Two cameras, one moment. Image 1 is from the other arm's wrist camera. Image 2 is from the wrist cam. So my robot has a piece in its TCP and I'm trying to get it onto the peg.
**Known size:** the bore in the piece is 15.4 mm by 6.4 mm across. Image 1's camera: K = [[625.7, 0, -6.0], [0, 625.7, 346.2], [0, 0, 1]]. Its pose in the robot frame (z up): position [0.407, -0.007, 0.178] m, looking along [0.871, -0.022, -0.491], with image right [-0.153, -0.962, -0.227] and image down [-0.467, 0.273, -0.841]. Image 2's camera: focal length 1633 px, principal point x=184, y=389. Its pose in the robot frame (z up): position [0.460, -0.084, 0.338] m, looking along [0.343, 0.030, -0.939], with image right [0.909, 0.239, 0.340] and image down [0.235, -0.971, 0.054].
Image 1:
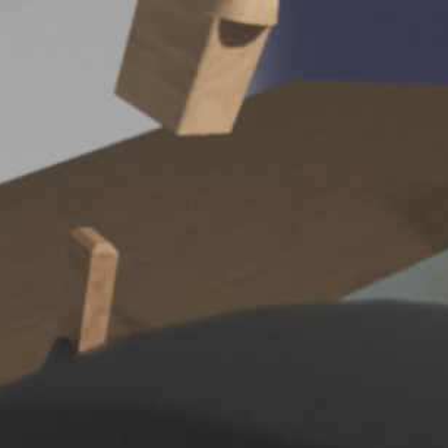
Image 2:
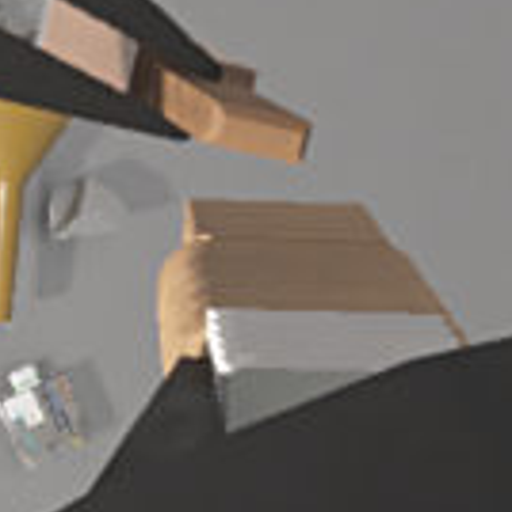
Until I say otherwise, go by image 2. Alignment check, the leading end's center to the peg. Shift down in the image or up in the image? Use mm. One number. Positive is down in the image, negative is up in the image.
-9.9
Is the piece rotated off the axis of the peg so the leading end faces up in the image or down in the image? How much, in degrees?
Down, 1°
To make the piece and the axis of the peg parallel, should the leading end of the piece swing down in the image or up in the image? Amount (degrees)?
Up, 1°
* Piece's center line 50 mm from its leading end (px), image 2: x=320, y=375
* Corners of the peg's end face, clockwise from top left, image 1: x=78, y=227, x=90, y=227, x=110, y=243, x=97, y=244
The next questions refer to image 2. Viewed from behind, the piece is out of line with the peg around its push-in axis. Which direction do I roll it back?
Clockwise
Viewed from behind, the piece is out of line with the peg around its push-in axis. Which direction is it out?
Counterclockwise
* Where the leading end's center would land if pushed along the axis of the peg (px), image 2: x=214, y=206
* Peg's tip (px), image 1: x=93, y=235
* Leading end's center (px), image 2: x=273, y=254
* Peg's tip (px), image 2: x=262, y=135
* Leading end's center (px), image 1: x=169, y=112
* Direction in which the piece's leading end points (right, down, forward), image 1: [-0.14, 0.76, 0.63]
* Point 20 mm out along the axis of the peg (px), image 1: x=105, y=144
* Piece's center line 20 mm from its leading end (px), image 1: x=203, y=5
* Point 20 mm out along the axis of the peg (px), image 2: x=308, y=163
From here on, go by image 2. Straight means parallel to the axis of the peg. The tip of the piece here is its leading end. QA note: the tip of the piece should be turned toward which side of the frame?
Left
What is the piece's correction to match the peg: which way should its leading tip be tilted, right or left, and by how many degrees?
Left, 13 degrees
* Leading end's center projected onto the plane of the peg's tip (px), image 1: x=147, y=240
